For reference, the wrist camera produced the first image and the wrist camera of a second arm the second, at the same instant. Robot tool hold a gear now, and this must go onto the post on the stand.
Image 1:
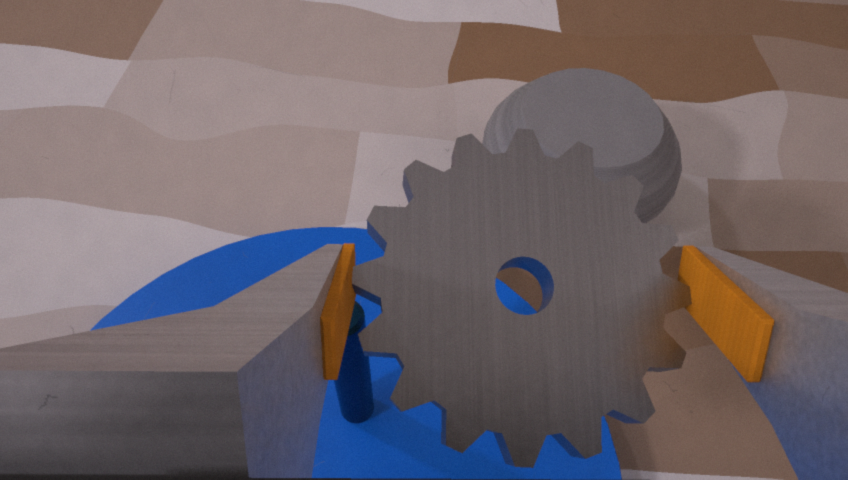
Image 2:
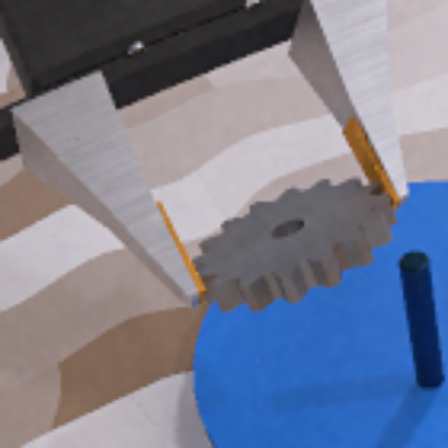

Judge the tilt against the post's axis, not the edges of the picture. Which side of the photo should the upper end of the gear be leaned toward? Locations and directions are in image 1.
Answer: The left.
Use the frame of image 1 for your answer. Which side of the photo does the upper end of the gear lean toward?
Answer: The right.
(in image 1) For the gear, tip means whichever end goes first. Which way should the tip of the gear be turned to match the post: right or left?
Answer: Right
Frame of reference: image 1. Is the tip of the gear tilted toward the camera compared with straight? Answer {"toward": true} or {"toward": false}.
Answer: {"toward": false}
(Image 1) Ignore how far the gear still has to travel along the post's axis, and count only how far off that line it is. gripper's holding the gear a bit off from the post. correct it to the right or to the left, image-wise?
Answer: to the left
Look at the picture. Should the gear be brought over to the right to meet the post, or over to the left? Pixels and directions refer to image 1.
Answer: left
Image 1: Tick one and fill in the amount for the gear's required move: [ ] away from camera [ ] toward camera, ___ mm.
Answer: Away from camera, 3.3 mm
